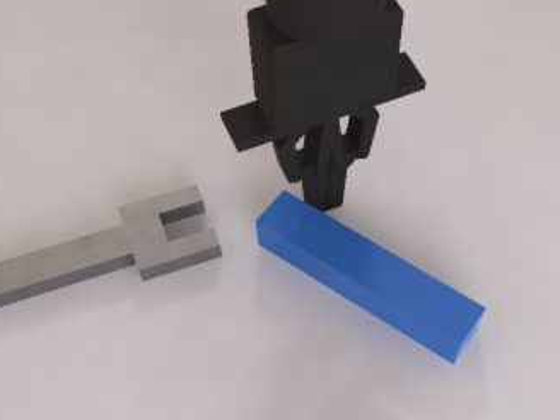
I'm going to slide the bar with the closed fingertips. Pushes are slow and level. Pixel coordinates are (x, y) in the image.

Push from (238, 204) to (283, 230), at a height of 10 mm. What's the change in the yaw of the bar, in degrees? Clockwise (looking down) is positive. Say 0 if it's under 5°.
0
